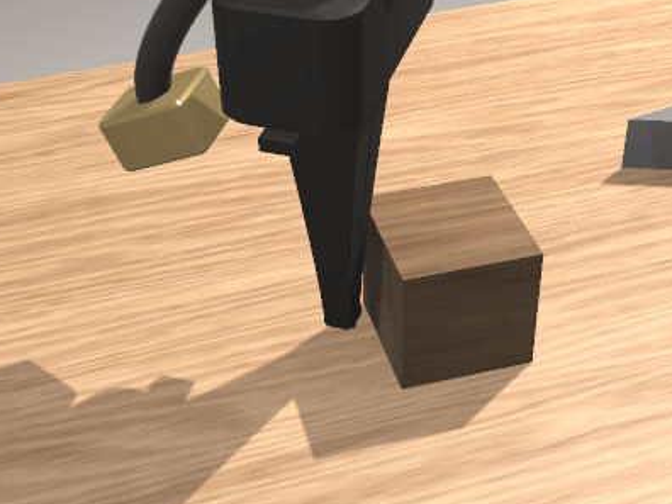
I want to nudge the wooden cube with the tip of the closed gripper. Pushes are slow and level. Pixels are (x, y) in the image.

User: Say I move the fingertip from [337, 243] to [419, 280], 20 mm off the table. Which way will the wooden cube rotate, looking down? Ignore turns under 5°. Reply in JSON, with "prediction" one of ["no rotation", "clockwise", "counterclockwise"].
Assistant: {"prediction": "counterclockwise"}
